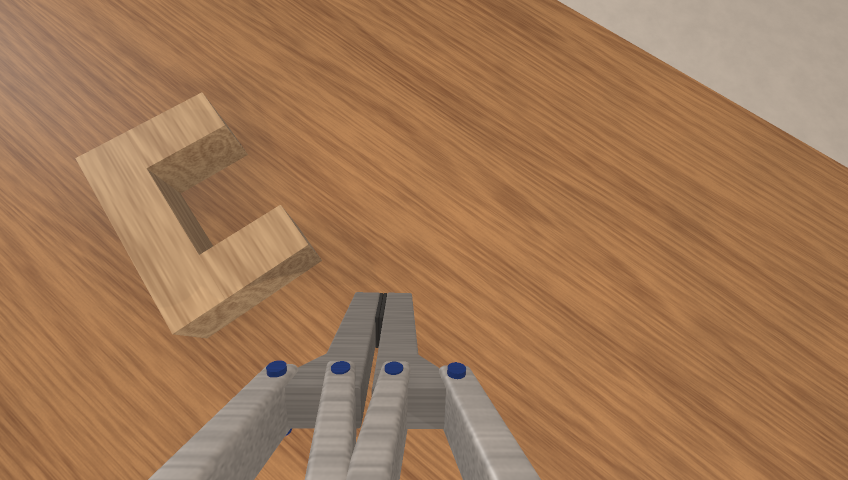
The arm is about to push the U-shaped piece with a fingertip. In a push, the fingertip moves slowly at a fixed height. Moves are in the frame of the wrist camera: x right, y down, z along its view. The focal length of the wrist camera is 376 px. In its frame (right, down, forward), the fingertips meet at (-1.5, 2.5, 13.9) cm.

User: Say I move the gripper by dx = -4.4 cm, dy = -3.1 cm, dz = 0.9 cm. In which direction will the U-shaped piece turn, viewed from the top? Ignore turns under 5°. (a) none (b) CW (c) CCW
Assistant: c

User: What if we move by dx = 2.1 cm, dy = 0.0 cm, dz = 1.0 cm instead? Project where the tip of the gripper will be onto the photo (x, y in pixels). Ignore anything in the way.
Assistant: (439, 302)

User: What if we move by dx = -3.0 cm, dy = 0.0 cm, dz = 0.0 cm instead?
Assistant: (303, 307)
